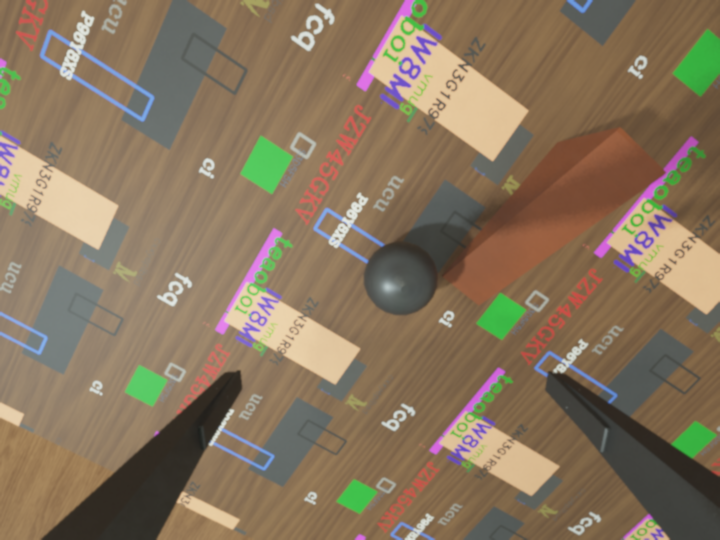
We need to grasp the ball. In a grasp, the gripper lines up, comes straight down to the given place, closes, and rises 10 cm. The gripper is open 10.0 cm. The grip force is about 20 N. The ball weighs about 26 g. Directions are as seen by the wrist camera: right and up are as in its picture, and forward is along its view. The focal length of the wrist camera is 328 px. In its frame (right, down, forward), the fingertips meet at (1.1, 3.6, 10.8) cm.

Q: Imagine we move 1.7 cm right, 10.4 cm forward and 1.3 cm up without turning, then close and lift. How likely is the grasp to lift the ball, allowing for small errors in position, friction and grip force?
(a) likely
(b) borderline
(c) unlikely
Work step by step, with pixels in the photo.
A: Open fingertips: (325, 306) and (480, 306)
Their height above the table: 1.1 cm
Way in: clear.
The fingers overlap it by 2.3 cm from their tips.
They only catch its edge, so the first finger pushes it aside.
Answer: c

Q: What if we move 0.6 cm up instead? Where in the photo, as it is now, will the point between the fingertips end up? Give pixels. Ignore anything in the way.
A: (393, 360)

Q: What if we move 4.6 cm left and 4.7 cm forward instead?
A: (286, 346)

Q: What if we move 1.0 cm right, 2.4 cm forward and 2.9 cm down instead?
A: (412, 433)

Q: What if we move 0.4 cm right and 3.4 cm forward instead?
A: (395, 353)

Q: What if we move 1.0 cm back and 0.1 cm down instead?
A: (396, 394)

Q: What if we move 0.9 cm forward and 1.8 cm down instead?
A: (390, 421)

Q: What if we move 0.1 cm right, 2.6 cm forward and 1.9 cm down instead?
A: (388, 405)

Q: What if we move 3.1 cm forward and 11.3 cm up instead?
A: (385, 89)
